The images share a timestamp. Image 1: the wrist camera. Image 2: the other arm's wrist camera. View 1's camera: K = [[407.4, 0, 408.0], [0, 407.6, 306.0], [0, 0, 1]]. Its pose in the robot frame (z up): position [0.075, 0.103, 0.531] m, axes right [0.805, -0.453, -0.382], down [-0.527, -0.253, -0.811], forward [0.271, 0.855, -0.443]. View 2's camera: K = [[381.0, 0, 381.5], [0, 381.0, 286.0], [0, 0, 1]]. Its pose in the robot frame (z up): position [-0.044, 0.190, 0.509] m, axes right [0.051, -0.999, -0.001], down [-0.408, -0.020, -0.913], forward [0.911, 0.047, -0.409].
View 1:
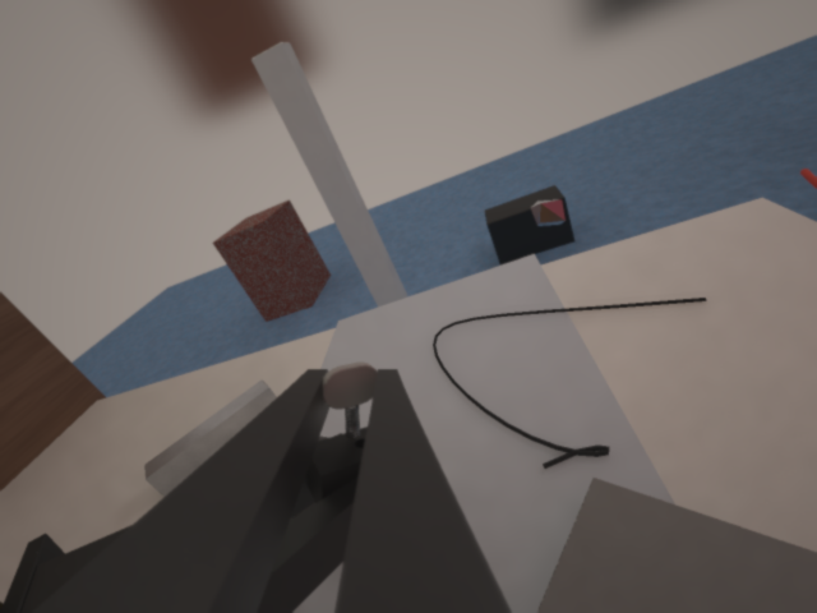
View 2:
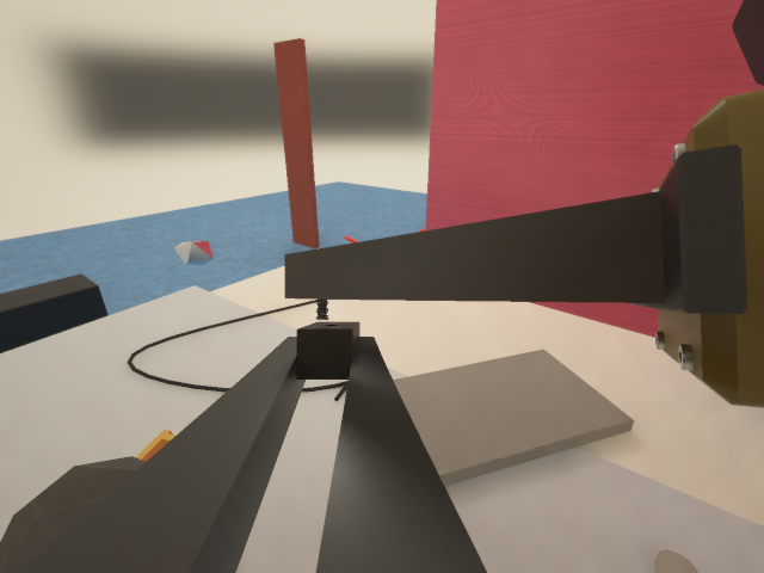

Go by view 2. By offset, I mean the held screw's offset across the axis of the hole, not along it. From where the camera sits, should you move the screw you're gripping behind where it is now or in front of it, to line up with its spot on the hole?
Behind
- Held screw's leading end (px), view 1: (353, 434)
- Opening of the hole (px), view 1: (363, 443)
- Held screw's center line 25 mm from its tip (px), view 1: (350, 366)
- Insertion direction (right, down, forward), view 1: [0.00, 0.97, 0.26]
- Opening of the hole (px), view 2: (331, 325)
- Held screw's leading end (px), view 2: (322, 319)
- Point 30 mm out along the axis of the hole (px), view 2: (332, 242)
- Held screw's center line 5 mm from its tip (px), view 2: (322, 305)
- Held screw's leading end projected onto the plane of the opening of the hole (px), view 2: (322, 325)
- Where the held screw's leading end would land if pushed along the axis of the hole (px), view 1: (353, 440)
